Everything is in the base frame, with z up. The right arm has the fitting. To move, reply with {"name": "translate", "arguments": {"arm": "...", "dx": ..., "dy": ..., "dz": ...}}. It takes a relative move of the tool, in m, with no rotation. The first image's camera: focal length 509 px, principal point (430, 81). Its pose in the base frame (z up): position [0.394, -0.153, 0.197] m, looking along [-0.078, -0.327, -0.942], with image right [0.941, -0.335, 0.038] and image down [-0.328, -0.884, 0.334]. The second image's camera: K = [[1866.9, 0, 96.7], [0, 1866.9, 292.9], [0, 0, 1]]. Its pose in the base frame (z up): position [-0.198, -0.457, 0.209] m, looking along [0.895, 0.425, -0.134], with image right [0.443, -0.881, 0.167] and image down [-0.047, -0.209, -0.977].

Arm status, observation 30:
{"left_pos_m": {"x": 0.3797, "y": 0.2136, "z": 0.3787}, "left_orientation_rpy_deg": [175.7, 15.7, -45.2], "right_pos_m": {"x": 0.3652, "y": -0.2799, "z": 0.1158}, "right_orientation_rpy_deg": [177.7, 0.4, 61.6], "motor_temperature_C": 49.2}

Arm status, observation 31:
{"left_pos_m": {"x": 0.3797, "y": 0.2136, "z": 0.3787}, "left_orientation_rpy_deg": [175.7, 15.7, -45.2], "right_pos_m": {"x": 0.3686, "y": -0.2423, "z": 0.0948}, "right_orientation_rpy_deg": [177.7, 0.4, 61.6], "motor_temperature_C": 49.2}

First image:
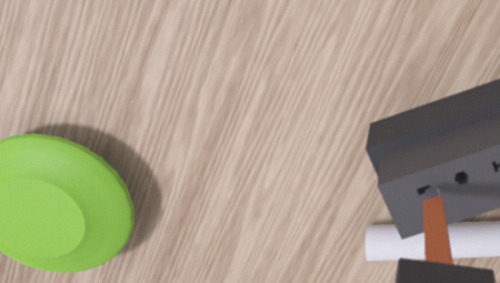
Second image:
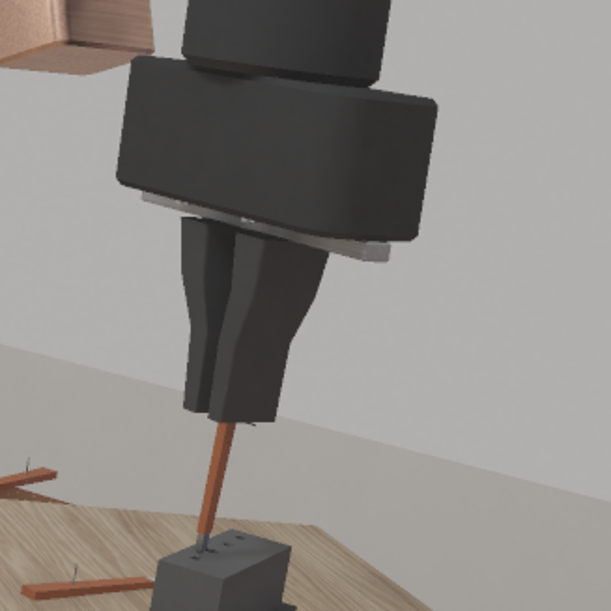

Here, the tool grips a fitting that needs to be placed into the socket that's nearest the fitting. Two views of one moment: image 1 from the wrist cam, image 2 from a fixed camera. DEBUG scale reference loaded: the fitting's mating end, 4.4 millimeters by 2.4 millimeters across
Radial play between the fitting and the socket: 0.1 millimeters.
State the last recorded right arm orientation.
[177.7, 0.4, 61.6]
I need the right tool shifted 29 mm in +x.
{"name": "translate", "arguments": {"arm": "right", "dx": 0.0290, "dy": 0.0000, "dz": 0.0000}}
